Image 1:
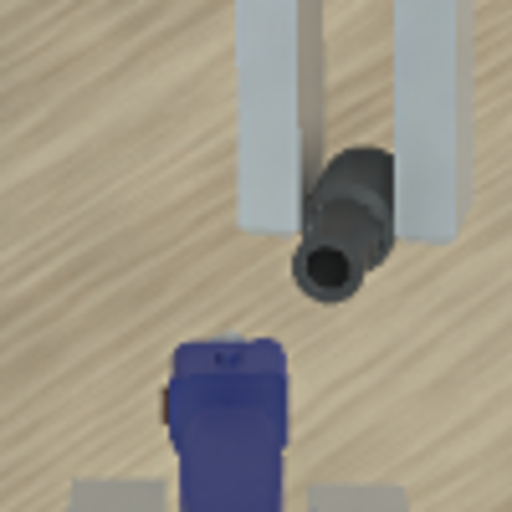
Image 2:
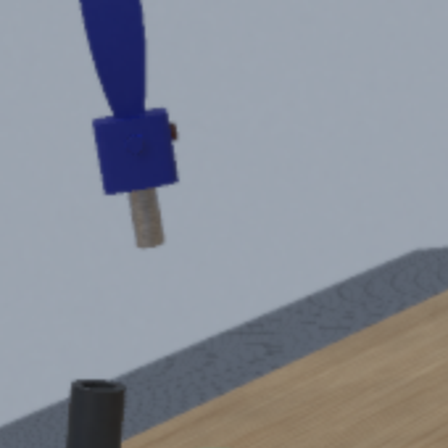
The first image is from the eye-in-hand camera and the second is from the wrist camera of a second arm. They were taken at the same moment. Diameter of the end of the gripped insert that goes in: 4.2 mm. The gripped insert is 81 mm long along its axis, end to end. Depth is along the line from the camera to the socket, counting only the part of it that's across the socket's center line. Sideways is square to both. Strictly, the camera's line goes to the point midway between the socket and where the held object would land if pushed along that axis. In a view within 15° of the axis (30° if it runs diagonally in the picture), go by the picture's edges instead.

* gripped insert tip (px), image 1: (228, 350)
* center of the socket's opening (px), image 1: (327, 269)
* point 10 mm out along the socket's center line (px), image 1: (307, 309)
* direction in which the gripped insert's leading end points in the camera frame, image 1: [-0.08, -0.05, 1.00]
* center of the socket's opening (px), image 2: (98, 385)
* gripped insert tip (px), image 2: (150, 244)
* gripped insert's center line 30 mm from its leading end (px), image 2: (116, 38)
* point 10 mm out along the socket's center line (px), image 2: (104, 314)
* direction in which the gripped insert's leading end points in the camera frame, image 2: [0.16, 0.98, 0.13]
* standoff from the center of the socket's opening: 20.6 mm
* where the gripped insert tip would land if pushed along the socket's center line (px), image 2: (138, 388)
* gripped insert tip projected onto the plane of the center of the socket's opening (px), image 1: (275, 265)

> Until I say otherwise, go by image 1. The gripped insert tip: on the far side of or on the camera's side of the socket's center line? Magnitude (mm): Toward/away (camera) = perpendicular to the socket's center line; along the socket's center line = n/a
far side, 2.5 mm

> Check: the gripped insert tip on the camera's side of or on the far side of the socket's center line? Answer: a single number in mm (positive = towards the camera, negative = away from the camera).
-2.5

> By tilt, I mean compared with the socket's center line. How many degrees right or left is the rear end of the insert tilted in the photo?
9.1° right.

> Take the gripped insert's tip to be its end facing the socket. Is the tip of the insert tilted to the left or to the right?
The tip is tilted to the left.

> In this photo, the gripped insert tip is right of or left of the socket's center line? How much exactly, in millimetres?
left, 5.1 mm

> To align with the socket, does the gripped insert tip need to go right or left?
right

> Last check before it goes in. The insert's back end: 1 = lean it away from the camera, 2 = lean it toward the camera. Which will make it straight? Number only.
1

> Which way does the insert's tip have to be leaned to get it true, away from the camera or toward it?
Toward

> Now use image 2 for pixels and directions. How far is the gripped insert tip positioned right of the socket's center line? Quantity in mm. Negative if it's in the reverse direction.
5.7
